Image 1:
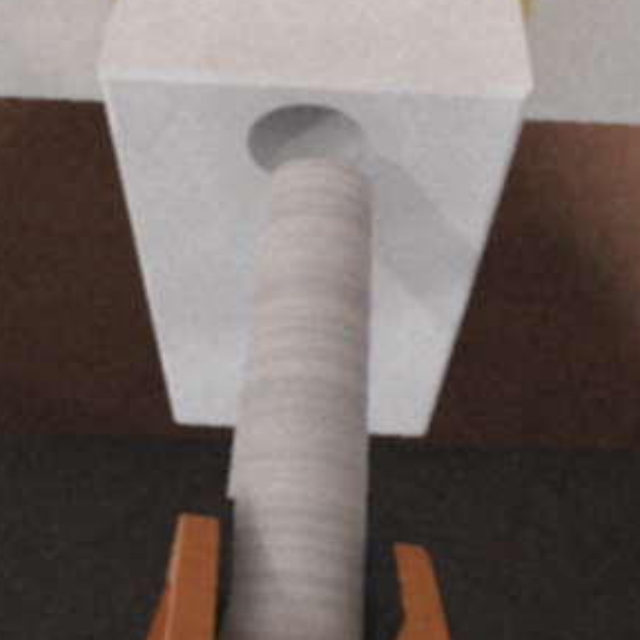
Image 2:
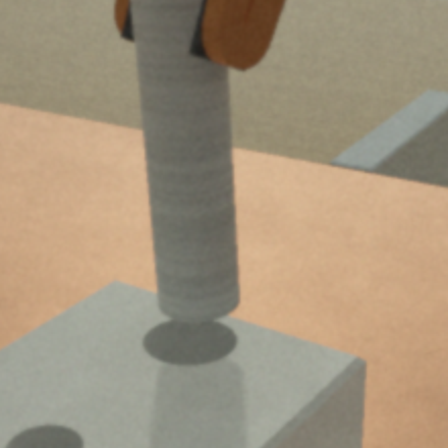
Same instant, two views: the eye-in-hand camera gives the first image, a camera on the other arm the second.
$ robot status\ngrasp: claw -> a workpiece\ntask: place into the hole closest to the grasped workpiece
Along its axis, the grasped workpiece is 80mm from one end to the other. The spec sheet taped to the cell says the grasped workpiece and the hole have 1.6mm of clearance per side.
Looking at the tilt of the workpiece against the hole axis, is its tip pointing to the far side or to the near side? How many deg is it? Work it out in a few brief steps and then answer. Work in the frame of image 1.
Tip at [319, 191]
50 mm back along its center line: [296, 500]
If it were straight, that would be at [305, 495]
The difference has a component of 5.2 px to the far side
At about 2.64 px/mm, that's 5.2 / 2.64 = 2.0 mm
Its tail end leans asin(2.0 / 50) = 2° that way, so its tip points to the near side
Answer: 2° to the near side
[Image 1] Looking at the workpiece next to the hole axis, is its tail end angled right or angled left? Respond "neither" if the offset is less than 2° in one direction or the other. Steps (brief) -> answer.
Tip at [319, 191]
50 mm back along its center line: [296, 500]
If it were straight, that would be at [305, 495]
The difference has a component of 8.2 px left
At about 7.61 px/mm, that's 8.2 / 7.61 = 1.1 mm
Its tail end leans asin(1.1 / 50) = 1° that way, so its tip points right
Answer: neither
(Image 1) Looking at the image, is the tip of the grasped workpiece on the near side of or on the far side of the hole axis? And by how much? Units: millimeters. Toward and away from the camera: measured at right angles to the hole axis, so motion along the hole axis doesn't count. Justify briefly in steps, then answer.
Image 1: tip at [319, 191], hole at [307, 145]
Image 2: tip at [199, 301], hole at [190, 340]
Let g be the gap along the axis, d the offset away from image 1's camera, and s the offset to the right in image 1
s ≈ 2.4 mm
In image 1 it looks 7.5 mm out along the axis: 0.76 g + 0.65 d - 0.01 s = 7.5
In image 2 it looks 8.6 mm out along the axis: 0.86 g - 0.4 d - 0.3 s = 8.6
Solving: g = 10.5 mm, d = -0.7 mm
Answer: 0.7 mm to the near side
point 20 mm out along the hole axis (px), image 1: [302, 240]
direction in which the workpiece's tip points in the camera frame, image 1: [0.07, -0.78, 0.62]
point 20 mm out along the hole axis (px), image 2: [187, 261]
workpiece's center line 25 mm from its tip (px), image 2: [192, 198]
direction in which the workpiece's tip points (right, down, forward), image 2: [0.05, 0.90, 0.44]
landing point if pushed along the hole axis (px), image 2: [200, 342]
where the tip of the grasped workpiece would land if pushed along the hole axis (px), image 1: [321, 144]
